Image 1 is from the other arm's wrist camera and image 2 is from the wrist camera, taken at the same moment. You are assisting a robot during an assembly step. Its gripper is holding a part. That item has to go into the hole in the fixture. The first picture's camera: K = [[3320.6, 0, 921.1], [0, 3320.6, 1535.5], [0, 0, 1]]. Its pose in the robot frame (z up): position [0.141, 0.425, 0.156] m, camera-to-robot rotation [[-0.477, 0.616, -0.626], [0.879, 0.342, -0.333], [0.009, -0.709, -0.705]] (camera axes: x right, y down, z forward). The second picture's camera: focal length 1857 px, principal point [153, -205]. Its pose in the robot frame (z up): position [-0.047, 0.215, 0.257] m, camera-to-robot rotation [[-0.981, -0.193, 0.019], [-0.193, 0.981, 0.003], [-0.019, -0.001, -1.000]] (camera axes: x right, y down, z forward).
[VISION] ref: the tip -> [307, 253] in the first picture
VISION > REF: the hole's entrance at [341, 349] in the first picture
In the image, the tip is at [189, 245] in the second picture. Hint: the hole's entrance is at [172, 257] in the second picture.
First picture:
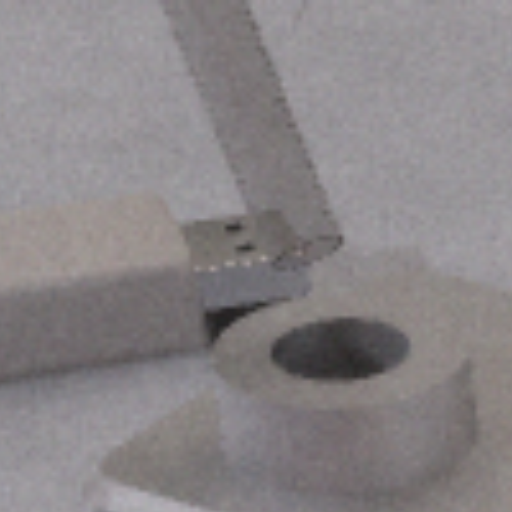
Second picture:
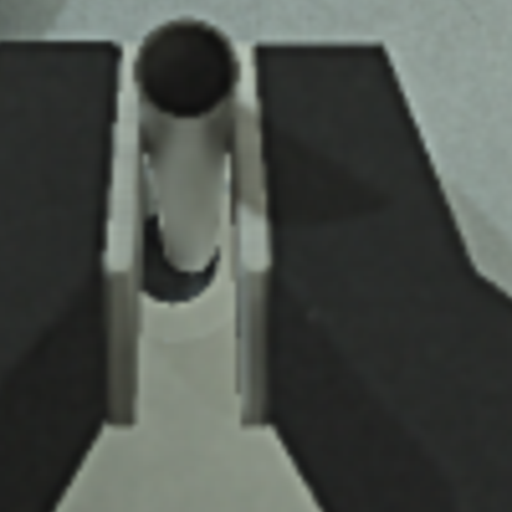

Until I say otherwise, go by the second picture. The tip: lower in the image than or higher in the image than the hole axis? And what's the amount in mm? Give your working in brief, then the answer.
Tip at [189, 245], hole at [172, 257]
Gap along the axis ≈ 6.4 mm
Pushed straight in, it lands at [189, 232]
Its miss has a component of 24.8 px toward the top of the picture
Scale that way ≈ 8.54 px/mm
Offset = 24.8 / 8.54 = 2.9 mm
Final answer: 2.9 mm higher
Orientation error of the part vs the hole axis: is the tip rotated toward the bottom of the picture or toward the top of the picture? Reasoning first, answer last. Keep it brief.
Tip at [189, 245]
50 mm back along its center line: [188, 196]
If it were straight, that would be at [189, 384]
The difference has a component of 180.5 px toward the top of the picture
At about 11.44 px/mm, that's 180.5 / 11.44 = 15.8 mm
Its tail end leans asin(15.8 / 50) = 18° that way, so its tip points toward the bottom of the picture
Final answer: Down
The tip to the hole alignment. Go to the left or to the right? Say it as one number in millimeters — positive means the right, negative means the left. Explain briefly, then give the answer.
Tip at [189, 245], hole at [172, 257]
Gap along the axis ≈ 6.4 mm
Pushed straight in, it lands at [189, 232]
Its miss has a component of 17.0 px to the right
Scale that way ≈ 8.54 px/mm
Offset = 17.0 / 8.54 = 2.0 mm
Final answer: -2.0
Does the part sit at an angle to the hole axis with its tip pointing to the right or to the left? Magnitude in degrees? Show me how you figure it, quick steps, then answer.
Tip at [189, 245]
50 mm back along its center line: [188, 196]
If it were straight, that would be at [189, 384]
The difference has a component of 0.9 px to the left
At about 11.44 px/mm, that's 0.9 / 11.44 = 0.1 mm
Its tail end leans asin(0.1 / 50) = 0° that way
Final answer: 0 deg
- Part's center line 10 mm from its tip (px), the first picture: [253, 122]
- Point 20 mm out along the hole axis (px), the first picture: [309, 86]
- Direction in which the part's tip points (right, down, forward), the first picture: [0.29, 0.74, 0.60]
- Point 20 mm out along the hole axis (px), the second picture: [171, 303]
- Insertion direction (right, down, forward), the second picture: [0.02, 0.00, 1.00]
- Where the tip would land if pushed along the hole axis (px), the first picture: [317, 333]
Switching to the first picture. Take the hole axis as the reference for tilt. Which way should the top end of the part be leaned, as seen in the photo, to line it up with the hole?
Right
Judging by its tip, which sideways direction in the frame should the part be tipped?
Left
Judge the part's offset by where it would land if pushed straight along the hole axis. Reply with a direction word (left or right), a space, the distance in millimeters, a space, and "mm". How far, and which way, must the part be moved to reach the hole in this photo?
right 1.6 mm
